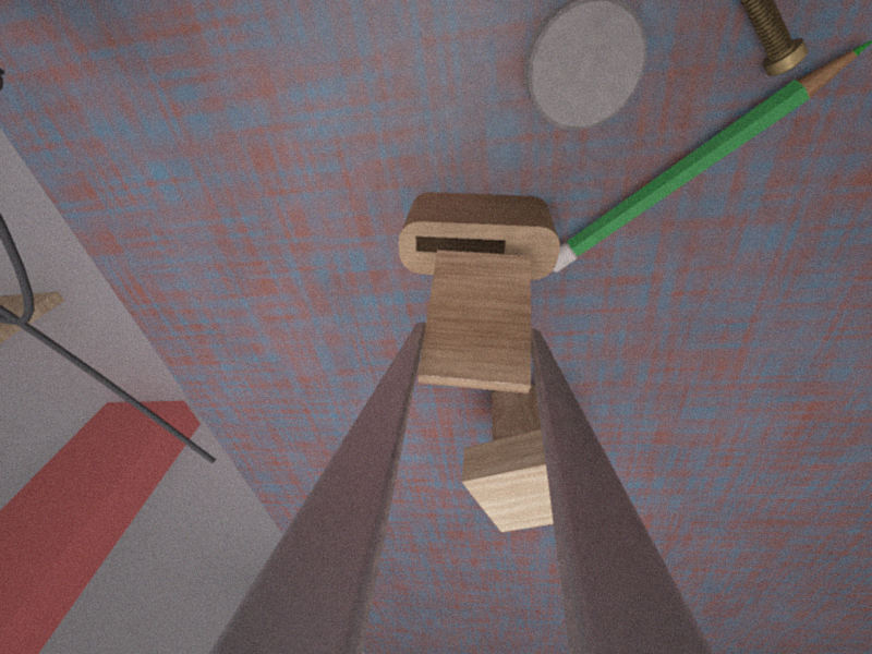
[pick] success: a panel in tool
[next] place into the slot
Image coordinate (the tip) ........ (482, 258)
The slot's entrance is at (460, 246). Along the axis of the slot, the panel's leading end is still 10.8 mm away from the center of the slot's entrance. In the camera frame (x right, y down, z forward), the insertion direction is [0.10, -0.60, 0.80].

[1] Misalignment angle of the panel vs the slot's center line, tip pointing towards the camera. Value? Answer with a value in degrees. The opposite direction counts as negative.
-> 20.7
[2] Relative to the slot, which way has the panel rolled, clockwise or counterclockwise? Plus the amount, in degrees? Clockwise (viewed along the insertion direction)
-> 0.0°
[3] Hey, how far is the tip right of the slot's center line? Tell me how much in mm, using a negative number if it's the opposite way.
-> 10
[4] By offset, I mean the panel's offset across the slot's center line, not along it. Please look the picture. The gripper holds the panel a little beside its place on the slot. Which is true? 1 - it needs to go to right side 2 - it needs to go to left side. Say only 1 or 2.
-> 2
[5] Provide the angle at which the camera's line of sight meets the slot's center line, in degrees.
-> 25.8°
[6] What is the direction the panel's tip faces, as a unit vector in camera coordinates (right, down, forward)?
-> [0.12, -0.84, 0.53]
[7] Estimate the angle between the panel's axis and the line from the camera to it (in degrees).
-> 47.9°
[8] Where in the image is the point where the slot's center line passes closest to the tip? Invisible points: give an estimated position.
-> (458, 257)
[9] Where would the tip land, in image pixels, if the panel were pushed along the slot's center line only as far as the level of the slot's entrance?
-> (483, 246)
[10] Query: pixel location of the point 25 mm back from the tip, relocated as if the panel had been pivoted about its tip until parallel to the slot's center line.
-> (482, 289)
